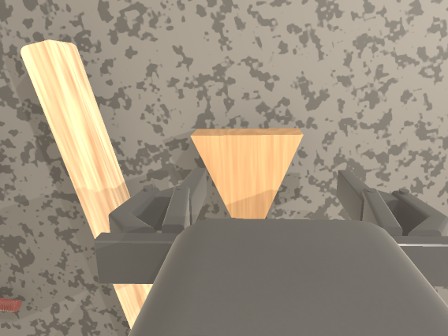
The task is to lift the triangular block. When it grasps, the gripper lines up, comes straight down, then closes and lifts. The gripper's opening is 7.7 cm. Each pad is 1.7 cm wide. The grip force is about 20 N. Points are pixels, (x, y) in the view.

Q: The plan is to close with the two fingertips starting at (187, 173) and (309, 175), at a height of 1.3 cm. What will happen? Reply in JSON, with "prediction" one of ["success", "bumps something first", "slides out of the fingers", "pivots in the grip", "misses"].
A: {"prediction": "success"}
